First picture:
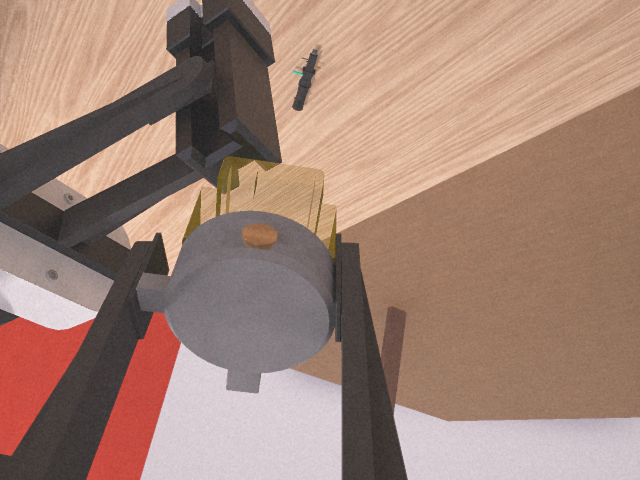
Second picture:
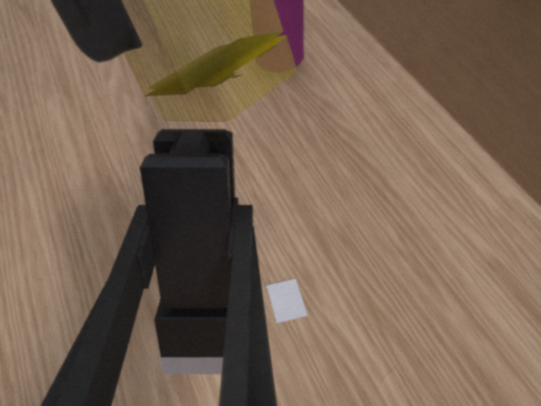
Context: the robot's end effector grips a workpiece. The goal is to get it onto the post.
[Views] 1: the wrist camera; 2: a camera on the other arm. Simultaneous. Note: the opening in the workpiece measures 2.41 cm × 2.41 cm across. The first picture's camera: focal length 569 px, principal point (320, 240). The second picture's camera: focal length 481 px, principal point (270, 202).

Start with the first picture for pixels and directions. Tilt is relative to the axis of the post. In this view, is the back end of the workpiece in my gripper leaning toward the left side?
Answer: Yes
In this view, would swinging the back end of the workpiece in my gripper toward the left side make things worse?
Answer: Yes
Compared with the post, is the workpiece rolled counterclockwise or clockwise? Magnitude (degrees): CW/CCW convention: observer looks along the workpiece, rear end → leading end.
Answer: clockwise, 41°
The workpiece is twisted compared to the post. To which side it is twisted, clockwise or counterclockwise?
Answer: Clockwise
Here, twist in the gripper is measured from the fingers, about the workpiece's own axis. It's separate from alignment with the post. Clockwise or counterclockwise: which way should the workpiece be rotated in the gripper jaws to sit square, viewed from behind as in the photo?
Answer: Counterclockwise
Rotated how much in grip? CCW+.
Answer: -9°
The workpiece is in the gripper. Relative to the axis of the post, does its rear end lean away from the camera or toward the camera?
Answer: toward
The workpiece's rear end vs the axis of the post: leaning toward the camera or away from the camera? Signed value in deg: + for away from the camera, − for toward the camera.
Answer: -16
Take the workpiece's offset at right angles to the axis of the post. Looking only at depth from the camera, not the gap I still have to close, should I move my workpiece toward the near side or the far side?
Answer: Toward the near side.
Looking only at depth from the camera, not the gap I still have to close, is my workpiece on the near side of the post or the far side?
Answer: It's on the far side.
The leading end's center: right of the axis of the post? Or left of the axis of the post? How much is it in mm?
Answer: right, 10 mm
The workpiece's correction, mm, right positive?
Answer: -10 mm
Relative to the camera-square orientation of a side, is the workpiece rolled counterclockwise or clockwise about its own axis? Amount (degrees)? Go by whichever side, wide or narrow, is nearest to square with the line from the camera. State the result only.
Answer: counterclockwise, 3°
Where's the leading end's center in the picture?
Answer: (269, 204)
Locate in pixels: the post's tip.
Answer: (230, 163)
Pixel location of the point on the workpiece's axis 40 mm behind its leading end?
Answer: (253, 294)
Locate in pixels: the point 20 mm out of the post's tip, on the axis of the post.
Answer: (234, 214)
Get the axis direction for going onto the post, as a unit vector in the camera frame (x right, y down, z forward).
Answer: [-0.15, -0.79, 0.60]
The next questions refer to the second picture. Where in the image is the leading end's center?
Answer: (229, 95)
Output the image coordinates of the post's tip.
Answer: (188, 142)
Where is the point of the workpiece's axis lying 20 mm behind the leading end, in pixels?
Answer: (200, 23)
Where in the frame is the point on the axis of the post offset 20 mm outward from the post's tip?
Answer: (181, 70)
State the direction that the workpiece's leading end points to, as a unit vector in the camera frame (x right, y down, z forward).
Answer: [0.33, 0.81, 0.49]
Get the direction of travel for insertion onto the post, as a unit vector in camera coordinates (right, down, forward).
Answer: [0.00, 0.85, 0.52]
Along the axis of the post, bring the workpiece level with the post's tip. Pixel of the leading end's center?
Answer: (231, 135)
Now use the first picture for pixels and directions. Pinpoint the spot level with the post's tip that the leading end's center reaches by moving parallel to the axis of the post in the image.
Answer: (266, 176)
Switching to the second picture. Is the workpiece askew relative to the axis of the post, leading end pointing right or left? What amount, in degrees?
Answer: right, 19°
